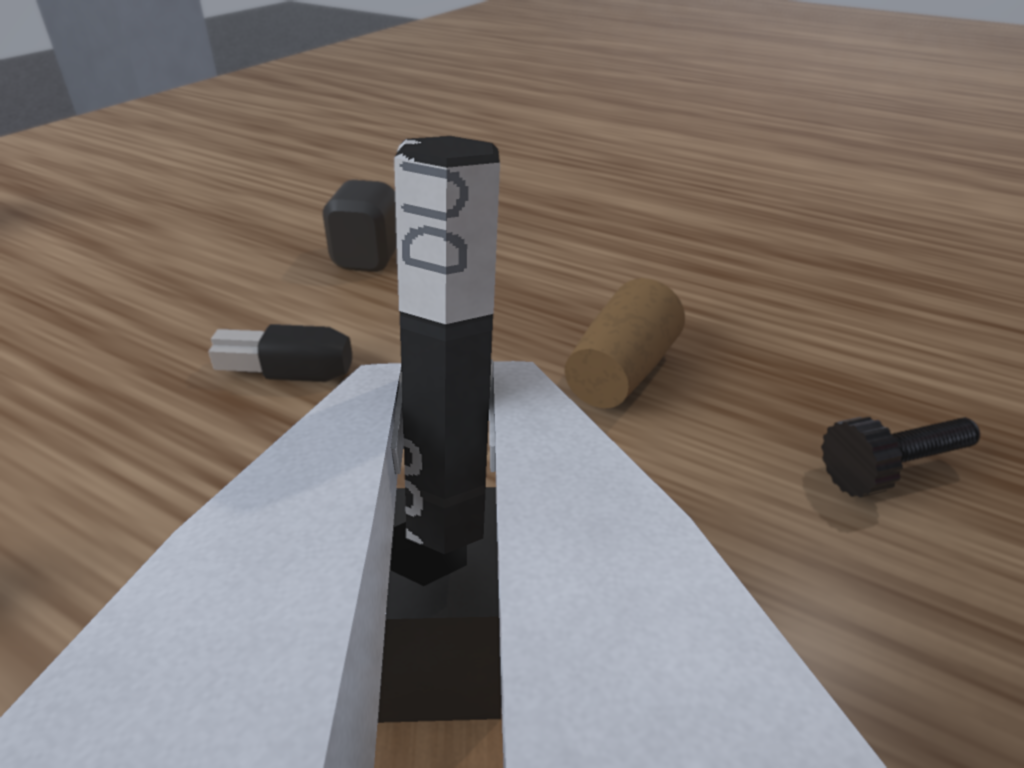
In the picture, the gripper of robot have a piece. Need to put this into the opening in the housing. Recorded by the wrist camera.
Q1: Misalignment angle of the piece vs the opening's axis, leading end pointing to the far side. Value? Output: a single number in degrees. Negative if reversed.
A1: -6.6
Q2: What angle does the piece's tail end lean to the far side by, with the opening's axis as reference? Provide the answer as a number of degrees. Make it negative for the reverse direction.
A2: +6.6
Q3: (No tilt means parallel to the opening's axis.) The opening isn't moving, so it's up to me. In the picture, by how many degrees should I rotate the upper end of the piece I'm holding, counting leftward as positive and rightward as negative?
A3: 2.9°
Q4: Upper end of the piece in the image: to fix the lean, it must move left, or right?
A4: left
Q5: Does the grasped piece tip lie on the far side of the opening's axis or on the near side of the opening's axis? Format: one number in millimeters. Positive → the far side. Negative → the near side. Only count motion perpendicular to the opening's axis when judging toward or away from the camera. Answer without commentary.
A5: -3
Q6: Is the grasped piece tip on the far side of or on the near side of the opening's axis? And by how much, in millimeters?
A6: 3 mm to the near side
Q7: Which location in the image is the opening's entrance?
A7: (426, 547)
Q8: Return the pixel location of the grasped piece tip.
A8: (446, 526)
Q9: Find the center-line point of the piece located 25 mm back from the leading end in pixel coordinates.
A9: (446, 393)
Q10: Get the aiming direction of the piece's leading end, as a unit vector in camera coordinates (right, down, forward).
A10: [-0.05, 0.86, 0.51]
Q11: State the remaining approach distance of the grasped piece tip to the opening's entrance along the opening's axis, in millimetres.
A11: 8 mm
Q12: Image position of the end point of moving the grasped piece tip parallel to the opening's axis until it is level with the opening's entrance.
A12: (447, 559)
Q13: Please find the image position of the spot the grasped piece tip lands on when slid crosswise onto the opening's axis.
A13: (423, 514)
